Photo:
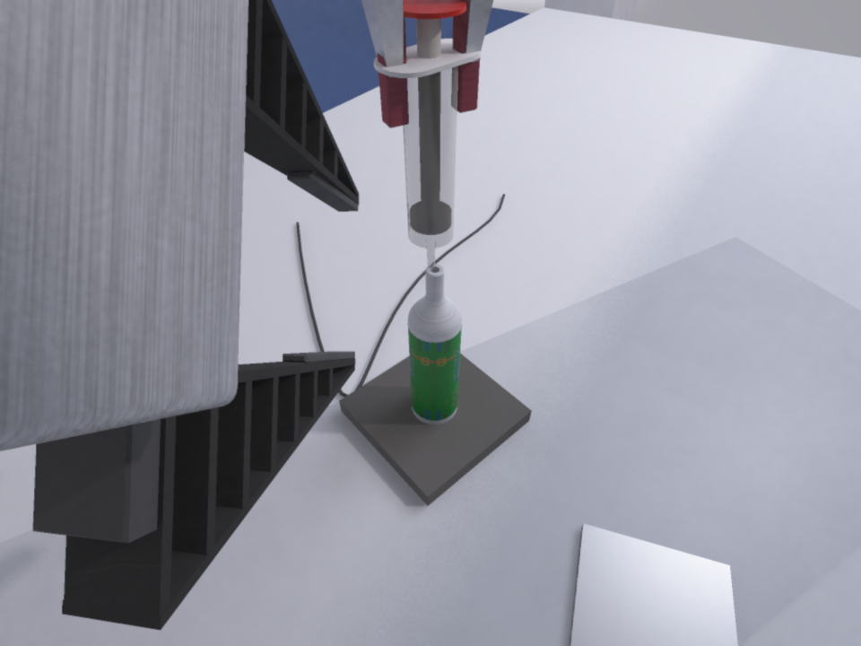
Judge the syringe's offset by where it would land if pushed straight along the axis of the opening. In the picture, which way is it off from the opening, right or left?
left
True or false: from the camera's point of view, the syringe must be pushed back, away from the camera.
False
